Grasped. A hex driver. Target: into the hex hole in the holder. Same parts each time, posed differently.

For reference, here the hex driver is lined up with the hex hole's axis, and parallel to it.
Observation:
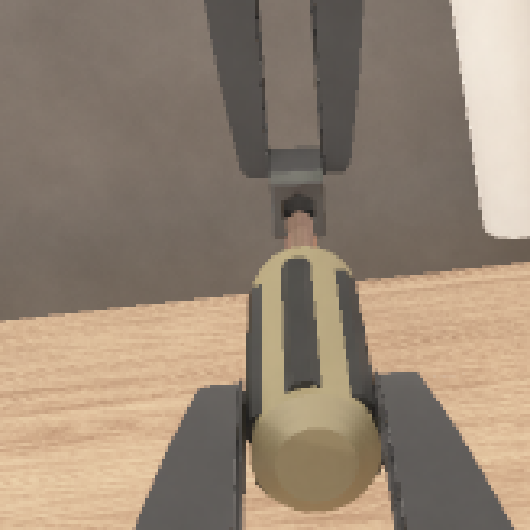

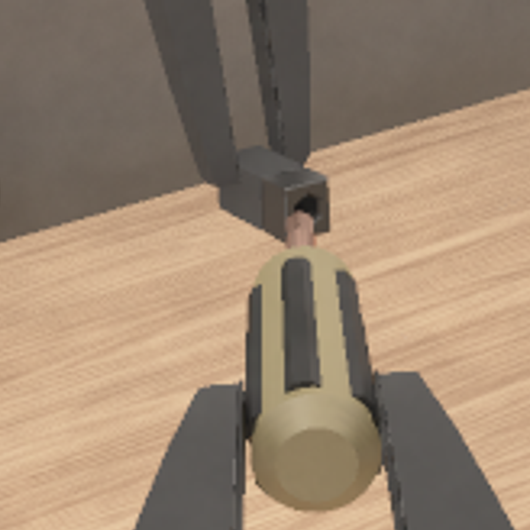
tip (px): [299, 224]
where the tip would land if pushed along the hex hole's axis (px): [287, 218]
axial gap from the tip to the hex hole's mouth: 4.0 mm

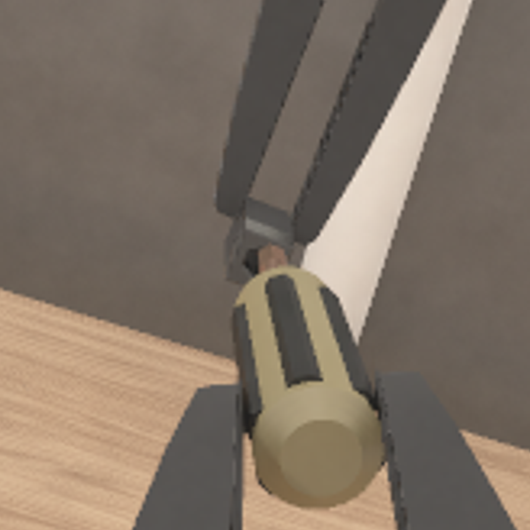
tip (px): [271, 257]
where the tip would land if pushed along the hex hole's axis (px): [269, 241]
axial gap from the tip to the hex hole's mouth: 10.3 mm

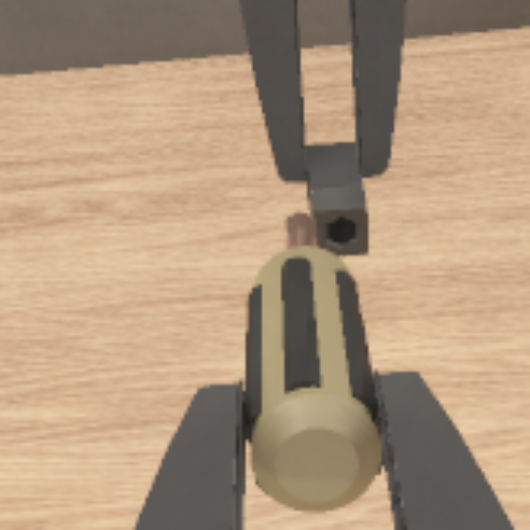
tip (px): [299, 224]
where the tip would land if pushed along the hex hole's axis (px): [298, 211]
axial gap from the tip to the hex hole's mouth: 4.2 mm

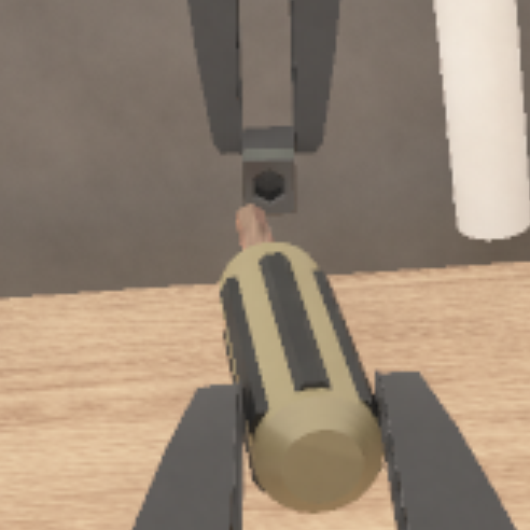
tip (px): [249, 216]
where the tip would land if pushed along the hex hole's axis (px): [250, 192]
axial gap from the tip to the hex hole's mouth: 14.6 mm

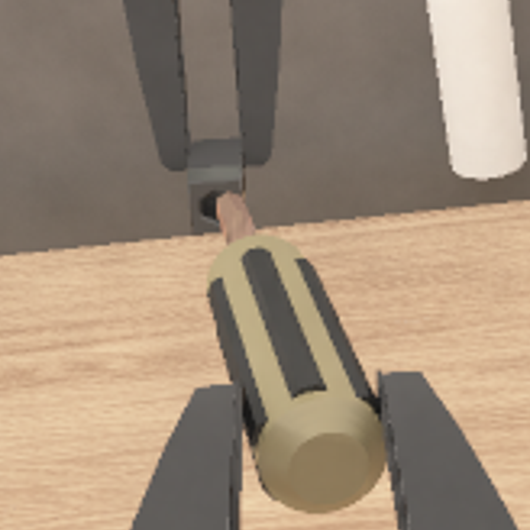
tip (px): [229, 204]
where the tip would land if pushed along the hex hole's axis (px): [230, 182]
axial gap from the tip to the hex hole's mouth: 11.6 mm

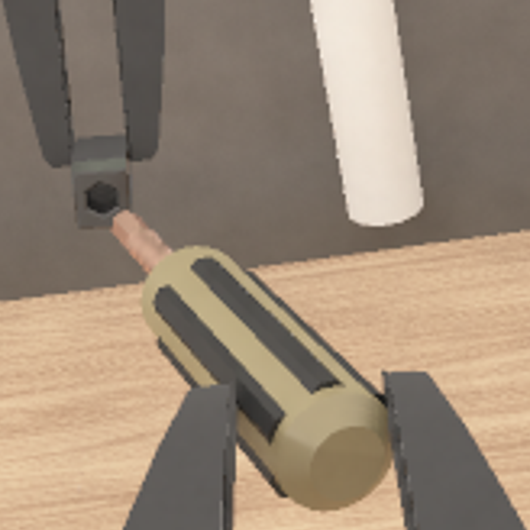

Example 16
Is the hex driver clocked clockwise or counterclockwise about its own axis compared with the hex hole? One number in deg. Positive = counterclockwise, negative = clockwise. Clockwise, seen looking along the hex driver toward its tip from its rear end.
-8
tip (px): [125, 223]
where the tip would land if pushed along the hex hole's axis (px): [125, 203]
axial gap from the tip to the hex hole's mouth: 11.4 mm

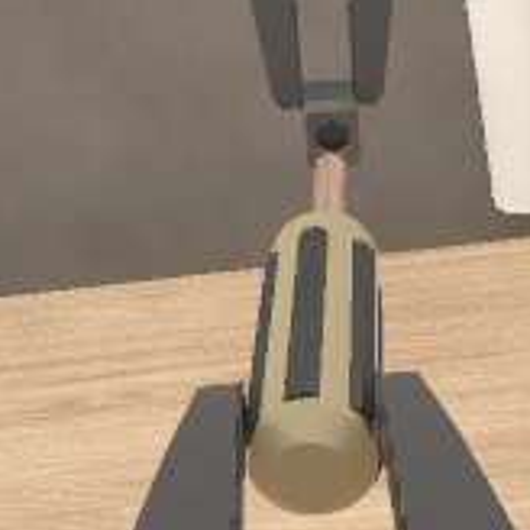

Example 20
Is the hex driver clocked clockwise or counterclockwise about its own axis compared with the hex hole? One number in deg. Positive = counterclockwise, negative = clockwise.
0
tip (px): [330, 165]
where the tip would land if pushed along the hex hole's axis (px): [327, 145]
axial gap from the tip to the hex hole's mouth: 13.0 mm
